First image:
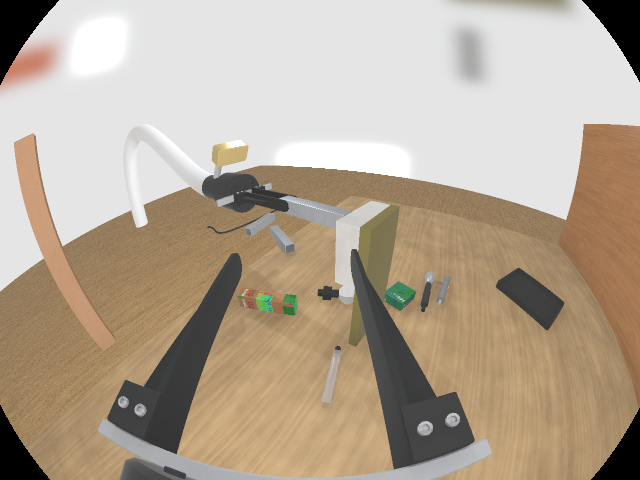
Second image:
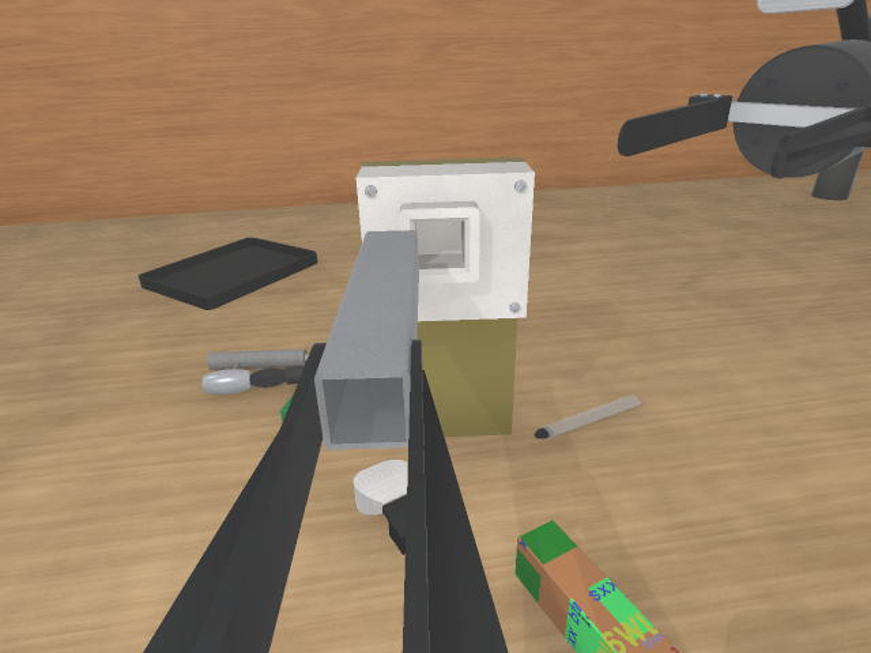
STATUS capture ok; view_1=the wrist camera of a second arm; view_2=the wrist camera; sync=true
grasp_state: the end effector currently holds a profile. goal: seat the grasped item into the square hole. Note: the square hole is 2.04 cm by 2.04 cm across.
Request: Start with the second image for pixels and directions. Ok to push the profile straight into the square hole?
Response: Not yet. Move the profile 19.1 mm right. Then slide it straight in.
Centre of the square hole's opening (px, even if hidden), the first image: [348, 230]
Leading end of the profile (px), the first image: [347, 221]
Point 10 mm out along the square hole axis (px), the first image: [340, 228]
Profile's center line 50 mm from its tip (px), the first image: [313, 211]
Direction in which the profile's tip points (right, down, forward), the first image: [0.80, 0.30, -0.53]
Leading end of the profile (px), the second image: [392, 255]
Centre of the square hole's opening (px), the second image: [440, 247]
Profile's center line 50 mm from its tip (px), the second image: [383, 308]
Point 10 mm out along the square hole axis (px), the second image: [441, 255]
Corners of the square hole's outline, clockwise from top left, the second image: [414, 223], [465, 222], [465, 269], [416, 271]
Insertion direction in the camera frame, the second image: [-0.03, -0.46, 0.89]
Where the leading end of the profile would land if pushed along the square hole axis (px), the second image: [393, 245]
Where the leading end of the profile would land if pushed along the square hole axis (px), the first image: [356, 223]
